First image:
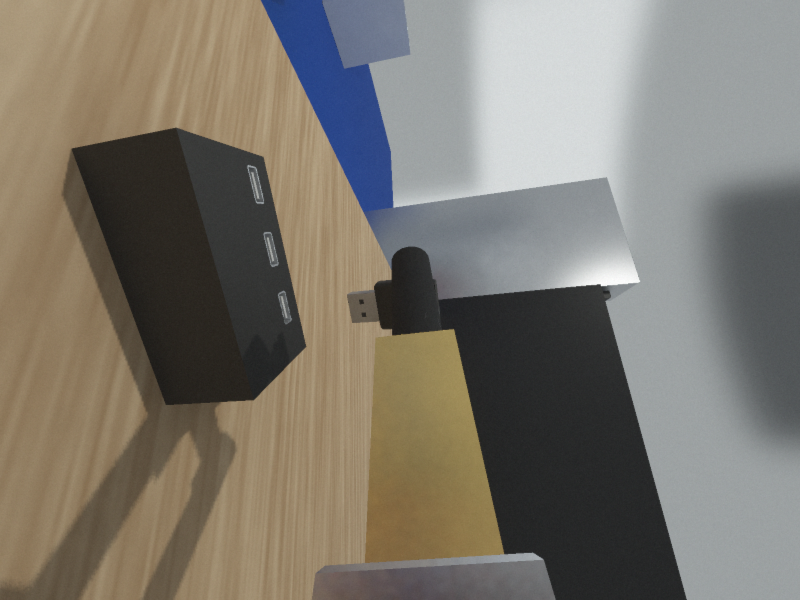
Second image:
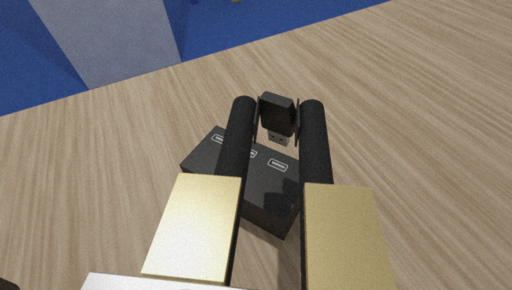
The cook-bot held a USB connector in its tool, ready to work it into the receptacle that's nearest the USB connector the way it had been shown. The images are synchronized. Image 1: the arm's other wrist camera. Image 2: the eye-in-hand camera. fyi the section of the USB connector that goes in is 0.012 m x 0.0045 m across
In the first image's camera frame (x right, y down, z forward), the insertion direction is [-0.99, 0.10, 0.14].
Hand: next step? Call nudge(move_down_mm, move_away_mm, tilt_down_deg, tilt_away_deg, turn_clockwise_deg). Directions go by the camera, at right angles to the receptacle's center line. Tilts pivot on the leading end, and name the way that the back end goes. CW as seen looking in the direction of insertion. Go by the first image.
nudge(-2.7, 2.2, -1, 6, 0)
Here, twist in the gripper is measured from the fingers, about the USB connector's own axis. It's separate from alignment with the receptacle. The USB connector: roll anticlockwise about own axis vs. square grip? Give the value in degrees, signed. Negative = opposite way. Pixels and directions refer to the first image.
-24
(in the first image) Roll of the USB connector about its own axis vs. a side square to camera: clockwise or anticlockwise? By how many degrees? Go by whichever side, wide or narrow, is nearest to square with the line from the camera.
16° anticlockwise
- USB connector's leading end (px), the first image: (351, 307)
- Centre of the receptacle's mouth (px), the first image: (284, 307)
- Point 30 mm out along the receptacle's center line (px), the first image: (353, 300)
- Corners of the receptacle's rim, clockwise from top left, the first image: (278, 294), (284, 291), (290, 319), (285, 323)
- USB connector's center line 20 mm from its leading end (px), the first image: (399, 303)
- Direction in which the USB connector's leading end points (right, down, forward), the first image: [-0.97, 0.08, 0.24]
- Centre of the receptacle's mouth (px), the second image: (277, 165)
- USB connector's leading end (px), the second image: (279, 140)
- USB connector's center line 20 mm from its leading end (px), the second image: (277, 119)
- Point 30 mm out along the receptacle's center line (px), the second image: (278, 136)
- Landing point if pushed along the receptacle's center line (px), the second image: (278, 169)
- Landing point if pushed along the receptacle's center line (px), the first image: (282, 314)
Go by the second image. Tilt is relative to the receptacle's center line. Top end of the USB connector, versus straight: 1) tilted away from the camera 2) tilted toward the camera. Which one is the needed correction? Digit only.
1
